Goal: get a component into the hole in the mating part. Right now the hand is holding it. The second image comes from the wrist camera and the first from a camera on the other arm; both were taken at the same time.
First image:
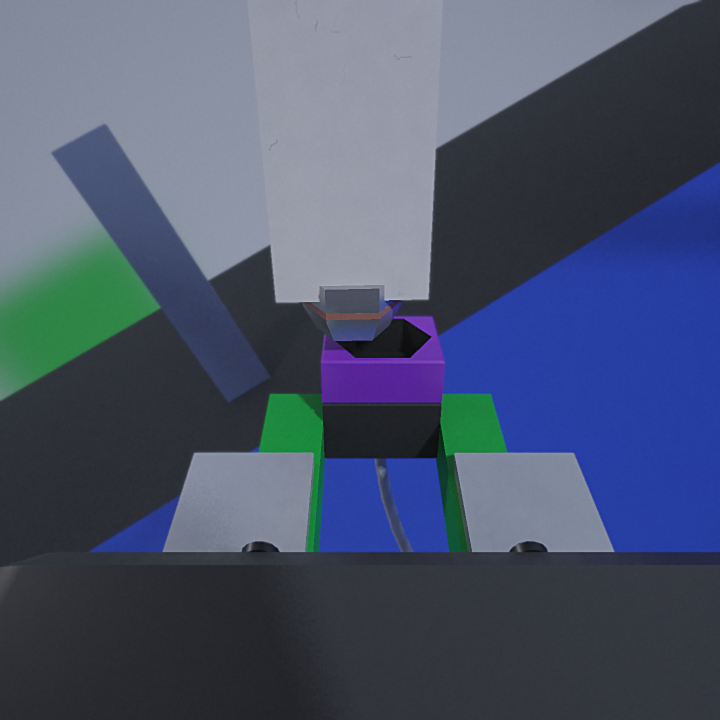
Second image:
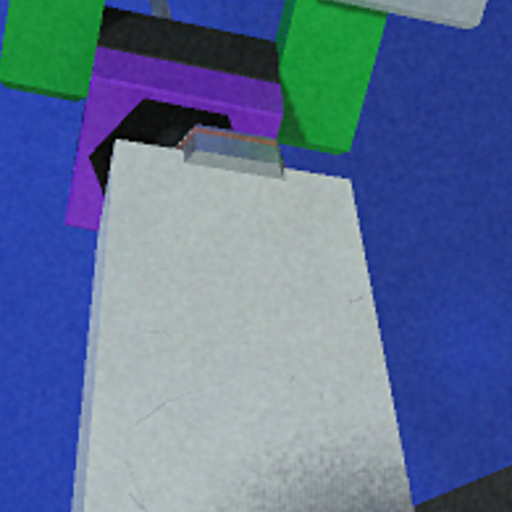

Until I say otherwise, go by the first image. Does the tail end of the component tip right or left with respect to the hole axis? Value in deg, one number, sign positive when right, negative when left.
-0.8

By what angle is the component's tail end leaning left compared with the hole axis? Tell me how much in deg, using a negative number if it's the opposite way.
0.8
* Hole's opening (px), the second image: [170, 172]
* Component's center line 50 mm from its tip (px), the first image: [346, 35]
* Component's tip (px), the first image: [352, 326]
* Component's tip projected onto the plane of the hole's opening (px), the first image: [352, 342]

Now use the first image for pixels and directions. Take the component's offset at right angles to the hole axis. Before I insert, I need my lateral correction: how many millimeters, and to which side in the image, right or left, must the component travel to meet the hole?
6 mm, right

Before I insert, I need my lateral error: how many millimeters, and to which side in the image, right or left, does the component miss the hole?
6 mm, left
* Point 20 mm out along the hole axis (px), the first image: [383, 241]

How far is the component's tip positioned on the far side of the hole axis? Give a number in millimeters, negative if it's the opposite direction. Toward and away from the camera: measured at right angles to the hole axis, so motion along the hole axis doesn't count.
-3

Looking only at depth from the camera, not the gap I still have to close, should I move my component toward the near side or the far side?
Toward the far side.
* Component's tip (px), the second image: [220, 176]

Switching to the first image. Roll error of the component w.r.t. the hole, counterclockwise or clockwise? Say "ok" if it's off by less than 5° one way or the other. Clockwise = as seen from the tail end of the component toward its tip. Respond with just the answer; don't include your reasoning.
ok
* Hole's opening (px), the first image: [381, 336]
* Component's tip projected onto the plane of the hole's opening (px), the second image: [220, 163]
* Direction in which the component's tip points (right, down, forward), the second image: [0.01, -0.60, 0.80]
